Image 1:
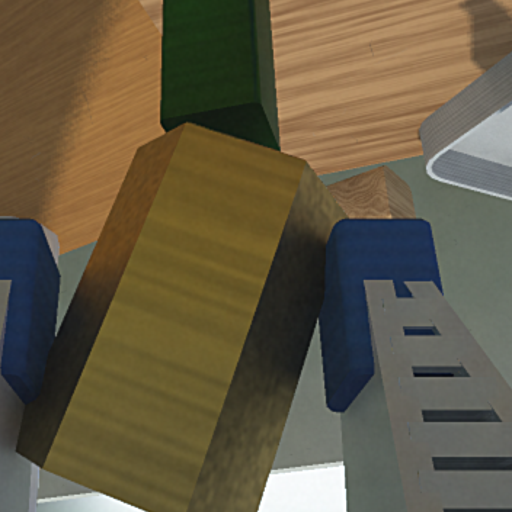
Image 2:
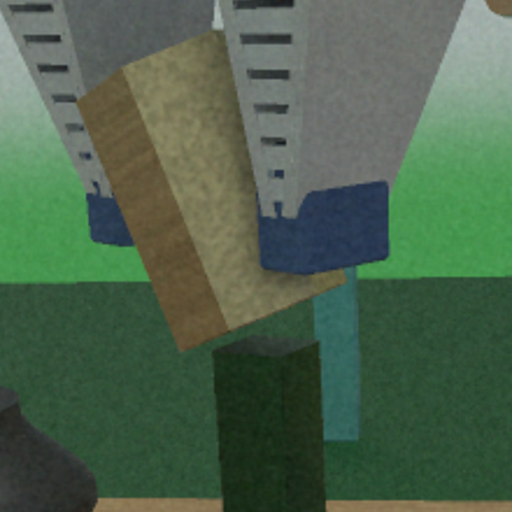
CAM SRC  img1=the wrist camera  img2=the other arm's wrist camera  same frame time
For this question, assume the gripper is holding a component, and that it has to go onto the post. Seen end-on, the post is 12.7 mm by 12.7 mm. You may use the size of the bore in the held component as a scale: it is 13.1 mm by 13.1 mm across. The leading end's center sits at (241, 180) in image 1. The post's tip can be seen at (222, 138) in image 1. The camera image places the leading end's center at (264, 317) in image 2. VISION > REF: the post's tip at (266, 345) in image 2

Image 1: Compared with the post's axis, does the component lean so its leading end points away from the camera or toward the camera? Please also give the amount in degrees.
7.4 degrees toward
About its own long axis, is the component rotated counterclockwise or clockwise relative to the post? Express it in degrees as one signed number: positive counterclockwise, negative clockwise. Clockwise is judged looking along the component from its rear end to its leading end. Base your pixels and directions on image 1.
-17.9
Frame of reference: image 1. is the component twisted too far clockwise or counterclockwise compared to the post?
clockwise
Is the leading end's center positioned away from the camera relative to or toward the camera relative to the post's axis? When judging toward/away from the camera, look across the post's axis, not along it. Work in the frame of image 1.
Away
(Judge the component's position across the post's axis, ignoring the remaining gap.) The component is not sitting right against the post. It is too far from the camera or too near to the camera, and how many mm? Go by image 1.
Too far from the camera, by 2.2 mm.
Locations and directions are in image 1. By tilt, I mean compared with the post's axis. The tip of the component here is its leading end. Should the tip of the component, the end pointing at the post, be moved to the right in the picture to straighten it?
No
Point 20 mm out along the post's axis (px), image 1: (226, 287)
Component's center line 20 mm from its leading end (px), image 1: (185, 330)
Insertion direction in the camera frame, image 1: [0.00, -0.86, 0.50]
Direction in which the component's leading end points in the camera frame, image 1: [0.35, -0.87, 0.34]
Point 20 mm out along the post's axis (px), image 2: (259, 211)
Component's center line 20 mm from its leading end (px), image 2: (212, 189)
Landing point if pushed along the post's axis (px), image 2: (266, 350)
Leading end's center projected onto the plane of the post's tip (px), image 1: (240, 147)
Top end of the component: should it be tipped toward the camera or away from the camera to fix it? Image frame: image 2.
toward
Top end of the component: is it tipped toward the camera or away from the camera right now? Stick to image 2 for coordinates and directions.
away
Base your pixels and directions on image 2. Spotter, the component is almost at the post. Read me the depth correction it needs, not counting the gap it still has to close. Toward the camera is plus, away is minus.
-3.1 mm
